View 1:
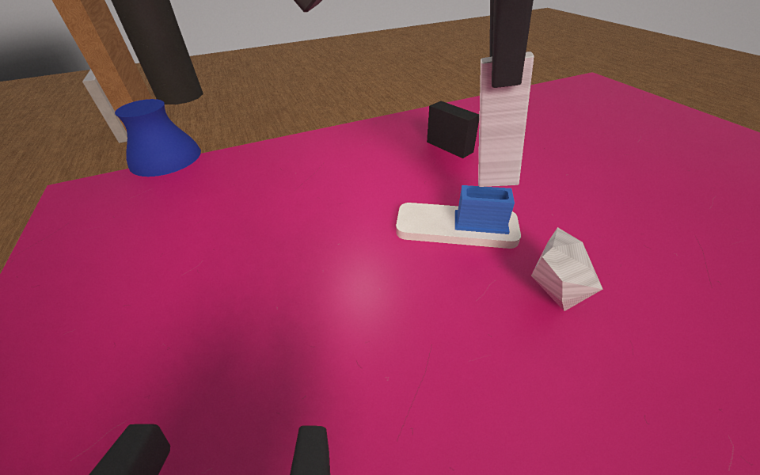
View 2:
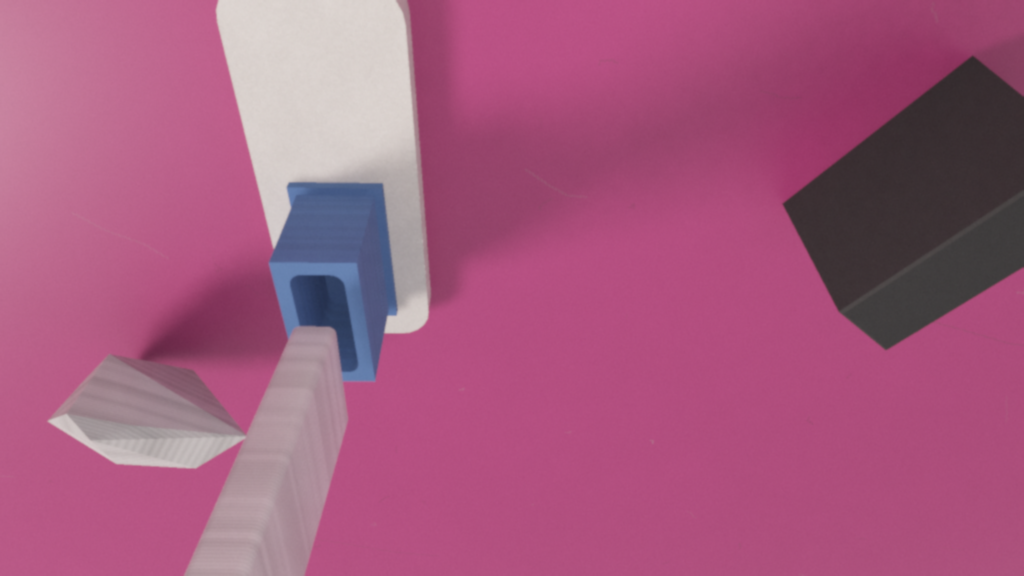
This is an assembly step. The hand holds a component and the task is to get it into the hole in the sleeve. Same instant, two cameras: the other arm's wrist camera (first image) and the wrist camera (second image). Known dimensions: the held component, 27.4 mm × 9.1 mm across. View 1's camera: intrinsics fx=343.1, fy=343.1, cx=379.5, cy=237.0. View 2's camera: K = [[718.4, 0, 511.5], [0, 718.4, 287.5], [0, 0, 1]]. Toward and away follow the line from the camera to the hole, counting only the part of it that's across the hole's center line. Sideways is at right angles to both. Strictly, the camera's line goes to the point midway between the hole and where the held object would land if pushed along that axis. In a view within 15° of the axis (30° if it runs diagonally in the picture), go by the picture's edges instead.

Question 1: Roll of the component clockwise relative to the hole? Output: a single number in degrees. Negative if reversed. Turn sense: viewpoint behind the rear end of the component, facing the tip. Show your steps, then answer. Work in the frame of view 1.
Across its tip, its midline runs from (478,183) to (517,181)
Matched to the hole, that would run from (478,183) to (517,181)
So it's rolled about 0°
Answer: 0
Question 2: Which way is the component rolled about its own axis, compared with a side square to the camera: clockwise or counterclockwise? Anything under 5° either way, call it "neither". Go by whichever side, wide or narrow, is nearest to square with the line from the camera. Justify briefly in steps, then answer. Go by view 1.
Across its tip, its midline runs from (478,183) to (517,181)
Square to the camera, that would run from (478,182) to (517,183)
So it's rolled about 7° counterclockwise
Answer: counterclockwise
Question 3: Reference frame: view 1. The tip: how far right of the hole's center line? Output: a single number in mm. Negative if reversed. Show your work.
Tip at (498,182), hole at (487,193)
Gap along the axis ≈ 9.9 mm
Pushed straight in, it lands at (495,194)
Its miss has a component of 7.8 px right
Scale that way ≈ 1.42 px/mm
Offset = 7.8 / 1.42 = 5.5 mm
Answer: 5.5
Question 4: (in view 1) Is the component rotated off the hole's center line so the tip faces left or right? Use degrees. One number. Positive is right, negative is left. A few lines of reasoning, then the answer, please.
Tip at (498,182)
50 mm back along its center line: (502,115)
If it were straight, that would be at (514,114)
The difference has a component of 11.6 px left
At about 1.69 px/mm, that's 11.6 / 1.69 = 6.9 mm
Its rear end leans asin(6.9 / 50) = 8° that way, so its tip points right
Answer: 8
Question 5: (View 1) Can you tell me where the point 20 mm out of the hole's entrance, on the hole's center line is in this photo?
(492,170)
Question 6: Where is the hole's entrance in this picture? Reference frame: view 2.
(325,326)
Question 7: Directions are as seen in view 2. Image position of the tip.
(321,376)
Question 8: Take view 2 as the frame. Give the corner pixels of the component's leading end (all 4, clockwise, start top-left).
(294,327), (333,327), (346,421), (311,420)
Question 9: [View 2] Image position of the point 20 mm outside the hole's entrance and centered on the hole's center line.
(306,393)
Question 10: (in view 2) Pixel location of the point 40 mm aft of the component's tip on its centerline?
(270,523)
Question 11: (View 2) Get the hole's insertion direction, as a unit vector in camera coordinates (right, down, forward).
[0.00, -0.65, 0.76]
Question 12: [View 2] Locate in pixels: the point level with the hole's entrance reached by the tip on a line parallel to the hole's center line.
(330,344)
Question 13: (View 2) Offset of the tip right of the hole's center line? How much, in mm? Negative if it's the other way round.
2.0
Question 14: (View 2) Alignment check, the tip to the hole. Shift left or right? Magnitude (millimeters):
left, 2.0 mm
